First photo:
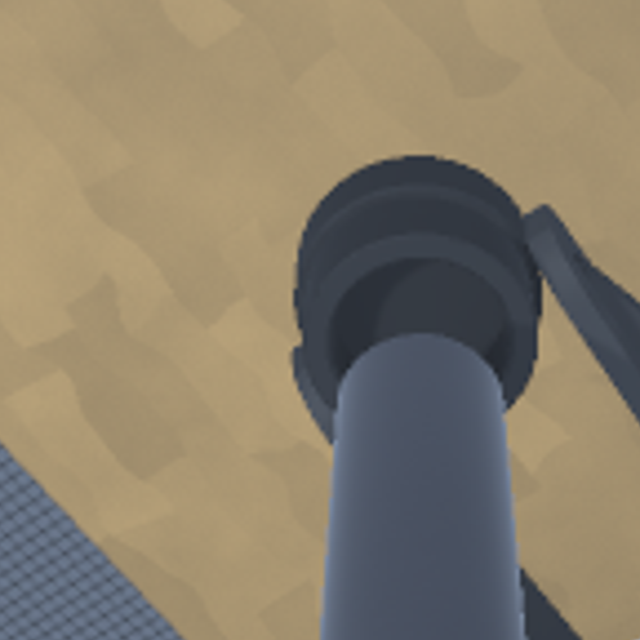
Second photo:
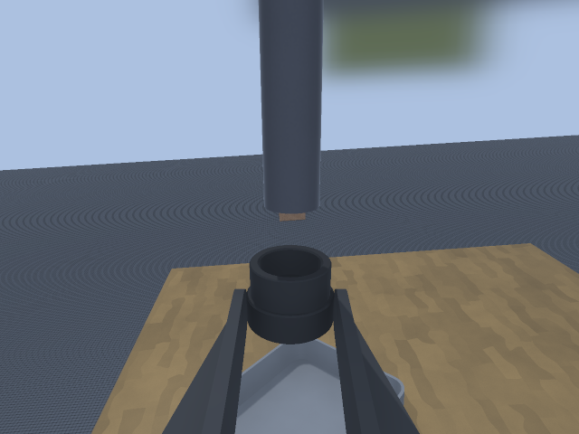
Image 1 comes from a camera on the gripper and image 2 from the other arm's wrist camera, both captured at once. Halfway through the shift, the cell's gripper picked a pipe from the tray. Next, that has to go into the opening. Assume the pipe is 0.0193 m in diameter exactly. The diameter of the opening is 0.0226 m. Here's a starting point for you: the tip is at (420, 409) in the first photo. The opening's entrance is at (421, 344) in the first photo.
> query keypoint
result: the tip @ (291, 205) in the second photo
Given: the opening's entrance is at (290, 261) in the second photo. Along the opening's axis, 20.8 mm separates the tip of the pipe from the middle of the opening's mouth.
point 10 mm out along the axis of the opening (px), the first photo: (422, 380)
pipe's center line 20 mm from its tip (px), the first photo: (421, 494)
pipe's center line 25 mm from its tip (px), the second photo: (291, 131)
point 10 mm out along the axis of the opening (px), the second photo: (290, 235)
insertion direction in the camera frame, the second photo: [0.00, 0.94, 0.34]
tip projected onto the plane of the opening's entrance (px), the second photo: (291, 259)
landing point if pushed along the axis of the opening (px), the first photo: (417, 332)
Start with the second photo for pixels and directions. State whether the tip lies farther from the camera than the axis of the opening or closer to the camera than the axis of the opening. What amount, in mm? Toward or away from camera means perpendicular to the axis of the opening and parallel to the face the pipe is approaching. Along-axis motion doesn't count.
1.7 mm farther
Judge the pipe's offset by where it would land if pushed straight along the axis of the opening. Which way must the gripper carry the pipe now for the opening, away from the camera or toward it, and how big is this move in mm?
Toward the camera, 1.7 mm.
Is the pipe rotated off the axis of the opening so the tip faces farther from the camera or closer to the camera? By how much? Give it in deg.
1° closer
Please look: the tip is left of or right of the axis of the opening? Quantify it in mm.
0.5 mm right
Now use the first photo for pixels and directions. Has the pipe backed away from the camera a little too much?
No
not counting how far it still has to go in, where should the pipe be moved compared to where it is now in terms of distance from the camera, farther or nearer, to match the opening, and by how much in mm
farther, 1.7 mm
